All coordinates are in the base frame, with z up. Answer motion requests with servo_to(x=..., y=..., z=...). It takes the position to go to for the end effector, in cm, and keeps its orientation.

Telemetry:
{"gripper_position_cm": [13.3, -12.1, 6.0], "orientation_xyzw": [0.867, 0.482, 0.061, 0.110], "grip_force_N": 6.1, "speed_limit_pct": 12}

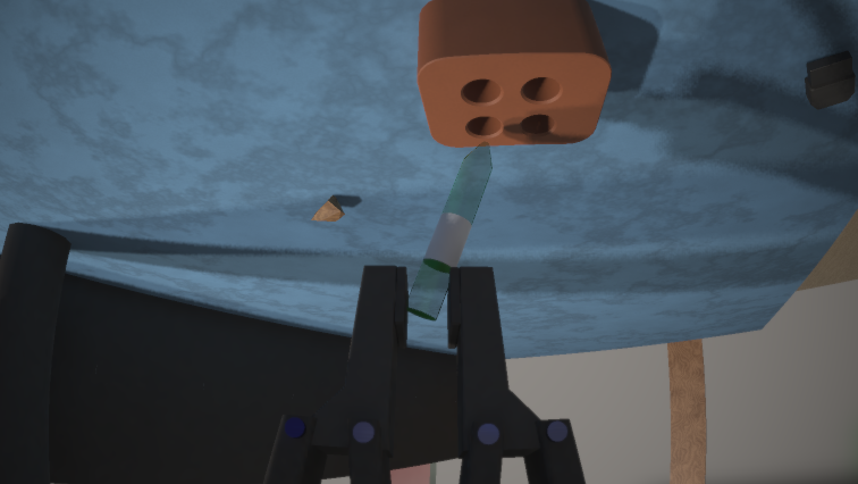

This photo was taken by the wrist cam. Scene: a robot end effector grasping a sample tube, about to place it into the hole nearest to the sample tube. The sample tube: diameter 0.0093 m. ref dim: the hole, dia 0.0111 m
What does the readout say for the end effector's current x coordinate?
13.3
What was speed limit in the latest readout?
12%
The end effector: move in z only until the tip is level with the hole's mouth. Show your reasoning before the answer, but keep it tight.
Now at [13.3, -12.1, 6.0]
Move by [0.0, 0.0, -0.8]
x: 13.3 + 0.0 = 13.3
y: -12.1 + 0.0 = -12.1
z: 6.0 - 0.8 = 5.2
=> servo_to(x=13.3, y=-12.1, z=5.2)
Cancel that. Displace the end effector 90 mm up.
servo_to(x=13.3, y=-12.1, z=15.0)
